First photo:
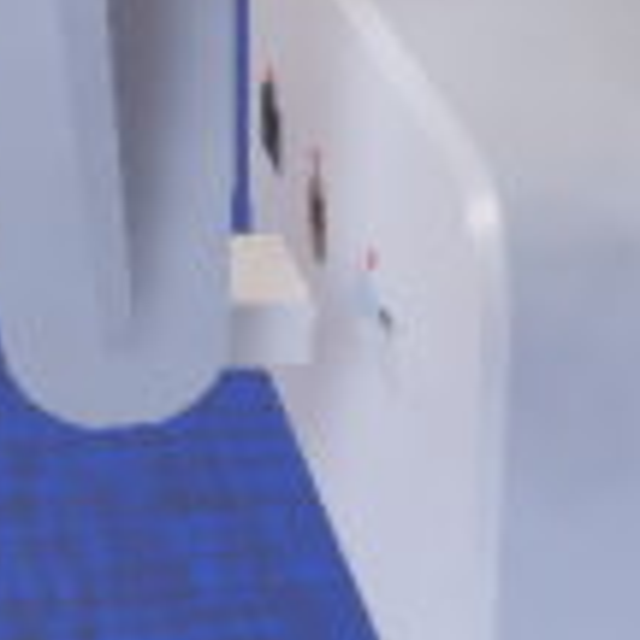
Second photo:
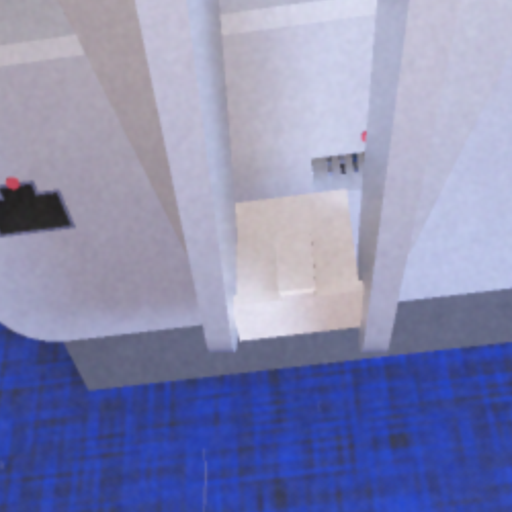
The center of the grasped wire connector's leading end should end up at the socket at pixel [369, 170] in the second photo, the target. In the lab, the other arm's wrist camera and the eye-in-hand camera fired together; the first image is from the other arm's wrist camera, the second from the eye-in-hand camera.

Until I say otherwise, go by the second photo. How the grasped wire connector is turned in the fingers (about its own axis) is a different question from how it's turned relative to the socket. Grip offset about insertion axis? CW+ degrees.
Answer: -7°
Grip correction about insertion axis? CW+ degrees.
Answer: +7°
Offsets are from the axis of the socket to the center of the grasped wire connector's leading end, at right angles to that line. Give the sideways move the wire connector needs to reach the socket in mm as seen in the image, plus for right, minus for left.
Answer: +12.5 mm
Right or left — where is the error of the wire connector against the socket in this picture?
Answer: Left
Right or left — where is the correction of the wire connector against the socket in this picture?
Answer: Right
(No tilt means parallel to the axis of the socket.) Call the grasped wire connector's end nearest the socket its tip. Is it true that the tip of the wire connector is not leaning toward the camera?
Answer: Yes
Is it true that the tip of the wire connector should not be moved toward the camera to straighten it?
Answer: No
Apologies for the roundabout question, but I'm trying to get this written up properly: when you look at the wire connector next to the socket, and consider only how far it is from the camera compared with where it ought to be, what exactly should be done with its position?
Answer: Move it closer to the camera
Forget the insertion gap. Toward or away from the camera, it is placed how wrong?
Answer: Too far away from the camera
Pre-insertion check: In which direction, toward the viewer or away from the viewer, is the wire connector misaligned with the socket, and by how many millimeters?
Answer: Away from the viewer, 2.0 mm
